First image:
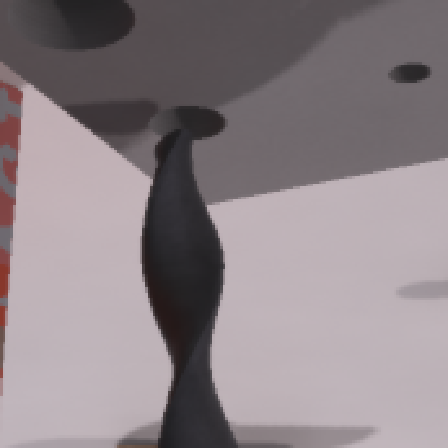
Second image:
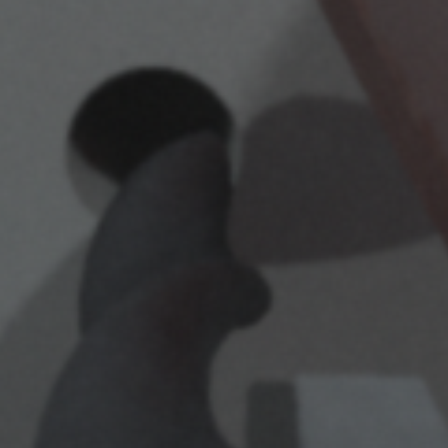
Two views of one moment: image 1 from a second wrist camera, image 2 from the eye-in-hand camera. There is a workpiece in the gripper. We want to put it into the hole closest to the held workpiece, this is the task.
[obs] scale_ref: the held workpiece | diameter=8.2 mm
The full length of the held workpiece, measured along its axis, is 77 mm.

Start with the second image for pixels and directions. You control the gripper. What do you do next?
Swing the workpiece's tail end 4° to the right, pivoting on its leading end. Move the workpiece 0.2 cm to the left and 0.2 cm toward the viewer. Then push it straight in.
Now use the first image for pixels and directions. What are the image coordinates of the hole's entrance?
(187, 123)
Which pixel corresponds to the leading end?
(173, 145)
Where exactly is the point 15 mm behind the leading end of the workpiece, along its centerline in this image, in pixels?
(185, 288)
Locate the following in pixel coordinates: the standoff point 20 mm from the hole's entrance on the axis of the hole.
(192, 310)
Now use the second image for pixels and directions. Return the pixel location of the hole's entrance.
(152, 152)
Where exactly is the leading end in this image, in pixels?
(189, 215)
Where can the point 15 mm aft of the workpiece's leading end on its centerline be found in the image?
(172, 318)
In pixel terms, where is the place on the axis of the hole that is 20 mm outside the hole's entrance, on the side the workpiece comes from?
(155, 286)
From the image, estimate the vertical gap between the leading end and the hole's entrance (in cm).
0.3
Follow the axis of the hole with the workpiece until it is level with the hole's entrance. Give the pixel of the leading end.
(187, 193)
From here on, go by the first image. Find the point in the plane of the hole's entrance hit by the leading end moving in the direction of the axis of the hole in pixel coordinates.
(172, 115)
